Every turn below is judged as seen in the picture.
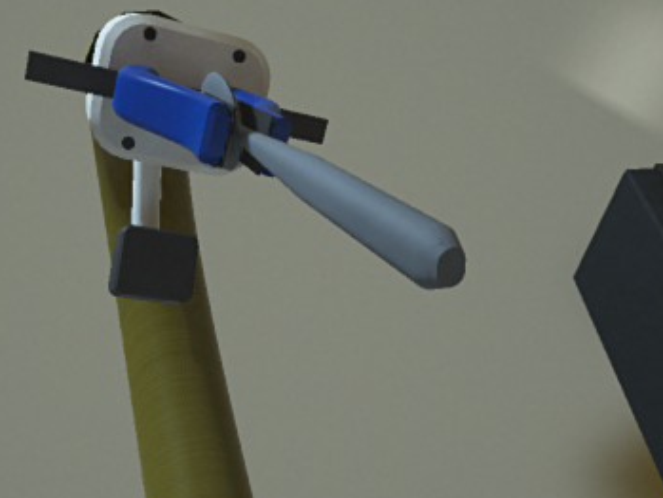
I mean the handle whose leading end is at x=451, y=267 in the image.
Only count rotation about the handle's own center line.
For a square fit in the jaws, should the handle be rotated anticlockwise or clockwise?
Clockwise
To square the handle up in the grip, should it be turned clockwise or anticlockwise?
Clockwise
